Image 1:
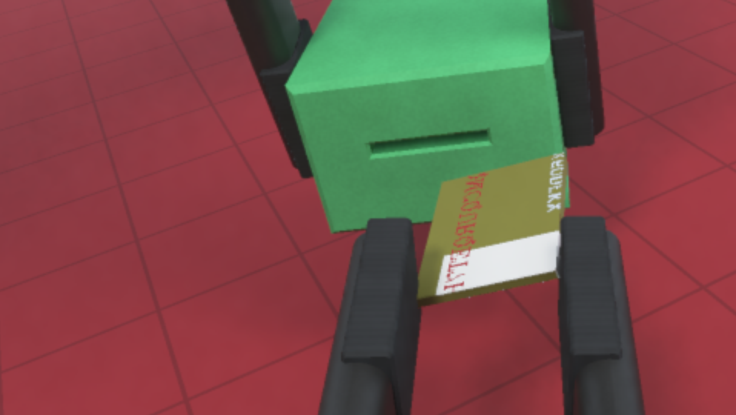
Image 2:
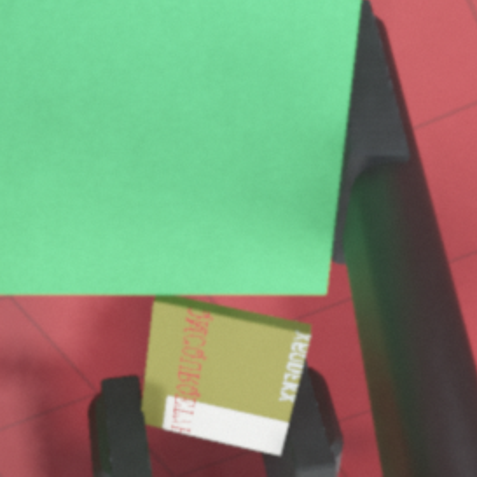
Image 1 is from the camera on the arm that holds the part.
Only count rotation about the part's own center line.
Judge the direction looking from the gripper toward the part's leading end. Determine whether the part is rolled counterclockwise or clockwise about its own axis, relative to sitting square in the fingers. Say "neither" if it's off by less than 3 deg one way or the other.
Counterclockwise

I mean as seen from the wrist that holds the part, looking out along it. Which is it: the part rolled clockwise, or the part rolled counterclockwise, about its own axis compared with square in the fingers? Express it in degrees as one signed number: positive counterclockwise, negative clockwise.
19

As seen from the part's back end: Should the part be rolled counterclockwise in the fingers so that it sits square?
No

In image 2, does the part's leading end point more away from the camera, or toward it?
Toward

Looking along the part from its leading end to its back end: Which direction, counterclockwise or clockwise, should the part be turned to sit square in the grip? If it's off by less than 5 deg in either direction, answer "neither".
Counterclockwise
